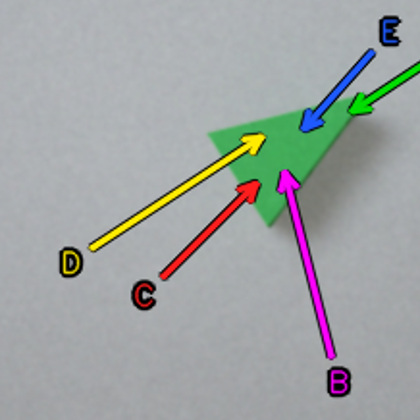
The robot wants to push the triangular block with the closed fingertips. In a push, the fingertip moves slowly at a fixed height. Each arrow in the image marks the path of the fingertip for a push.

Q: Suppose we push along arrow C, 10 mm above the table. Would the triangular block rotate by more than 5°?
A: No.
